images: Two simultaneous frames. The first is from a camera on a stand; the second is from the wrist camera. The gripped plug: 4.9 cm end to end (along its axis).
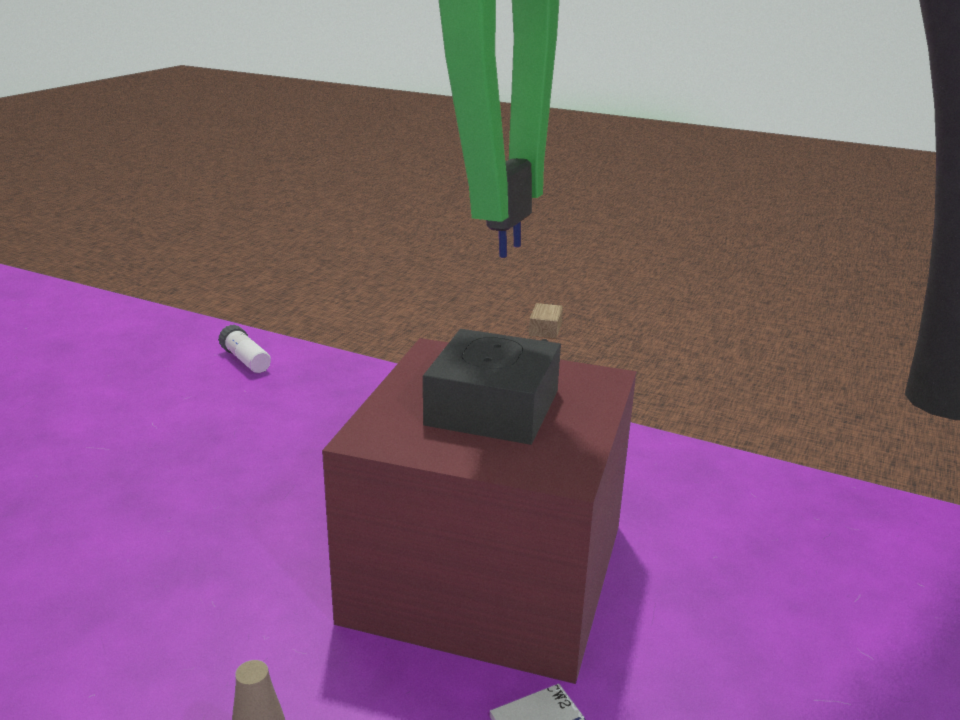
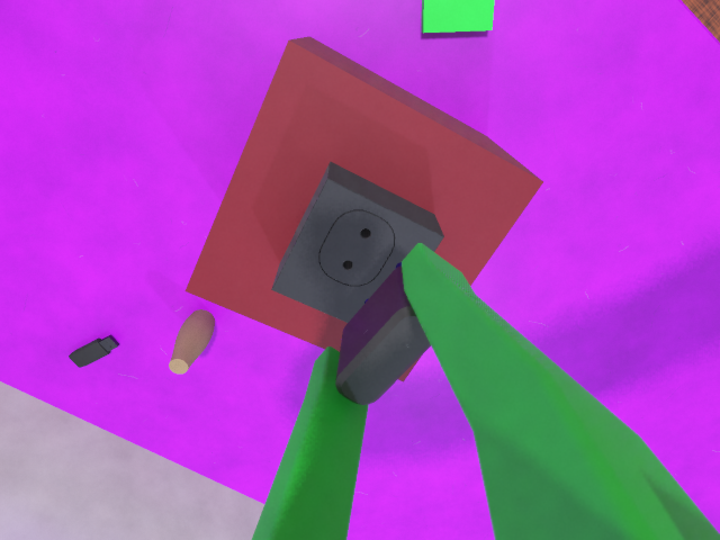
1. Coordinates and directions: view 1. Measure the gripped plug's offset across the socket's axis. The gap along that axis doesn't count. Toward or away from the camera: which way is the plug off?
Away from the camera
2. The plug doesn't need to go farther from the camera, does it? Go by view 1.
No, it doesn't.
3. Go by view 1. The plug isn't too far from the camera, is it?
Yes, it is.
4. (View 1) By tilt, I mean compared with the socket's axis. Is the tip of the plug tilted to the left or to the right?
The tip is tilted to the right.
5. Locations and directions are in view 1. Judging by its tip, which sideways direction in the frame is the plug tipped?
Right
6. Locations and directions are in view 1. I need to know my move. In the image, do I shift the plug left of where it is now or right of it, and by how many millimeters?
Left of it, 8.0 mm
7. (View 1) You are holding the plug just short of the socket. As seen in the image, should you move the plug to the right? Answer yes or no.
No
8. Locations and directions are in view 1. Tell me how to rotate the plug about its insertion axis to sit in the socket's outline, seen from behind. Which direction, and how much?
Counterclockwise, 9 degrees
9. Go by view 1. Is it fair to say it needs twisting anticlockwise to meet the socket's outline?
Yes
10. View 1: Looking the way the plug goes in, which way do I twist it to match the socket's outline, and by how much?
Counterclockwise, 9°
